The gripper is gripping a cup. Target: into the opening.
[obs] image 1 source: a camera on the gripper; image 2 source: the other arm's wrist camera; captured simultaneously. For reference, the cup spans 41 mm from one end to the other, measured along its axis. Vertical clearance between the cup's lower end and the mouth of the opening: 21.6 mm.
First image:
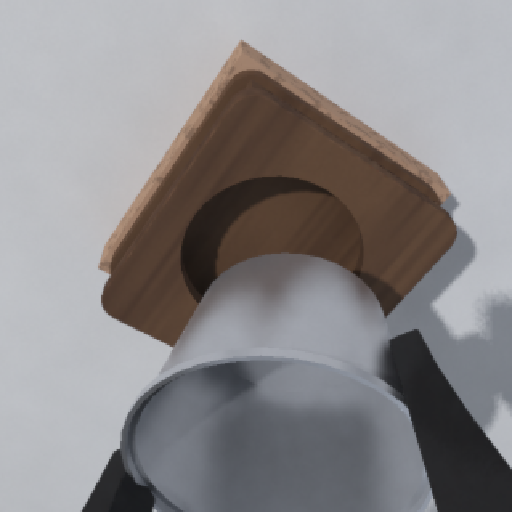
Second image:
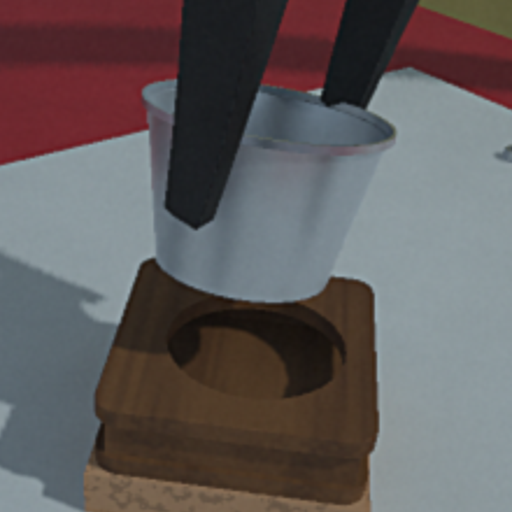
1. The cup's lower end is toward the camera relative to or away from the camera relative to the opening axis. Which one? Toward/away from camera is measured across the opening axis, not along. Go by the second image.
away
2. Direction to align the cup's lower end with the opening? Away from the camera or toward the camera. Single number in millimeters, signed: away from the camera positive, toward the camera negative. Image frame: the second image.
-3.6
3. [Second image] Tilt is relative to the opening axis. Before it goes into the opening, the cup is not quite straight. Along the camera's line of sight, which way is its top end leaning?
Away from the camera
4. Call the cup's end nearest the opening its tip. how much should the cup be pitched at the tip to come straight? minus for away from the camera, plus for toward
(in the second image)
-10°
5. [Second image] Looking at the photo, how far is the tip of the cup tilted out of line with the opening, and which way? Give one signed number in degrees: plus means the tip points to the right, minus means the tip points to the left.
-4°
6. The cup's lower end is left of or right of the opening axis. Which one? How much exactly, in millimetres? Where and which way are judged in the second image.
left, 6.2 mm
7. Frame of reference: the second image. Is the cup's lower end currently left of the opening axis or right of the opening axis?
left
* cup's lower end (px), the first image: (291, 327)
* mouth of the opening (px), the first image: (272, 260)
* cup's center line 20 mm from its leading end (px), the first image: (284, 389)
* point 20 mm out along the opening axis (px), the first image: (277, 302)
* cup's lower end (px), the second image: (241, 265)
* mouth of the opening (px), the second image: (256, 342)
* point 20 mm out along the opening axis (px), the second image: (263, 280)
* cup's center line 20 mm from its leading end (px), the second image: (254, 191)
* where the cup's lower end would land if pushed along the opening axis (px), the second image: (234, 332)
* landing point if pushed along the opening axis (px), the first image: (284, 279)
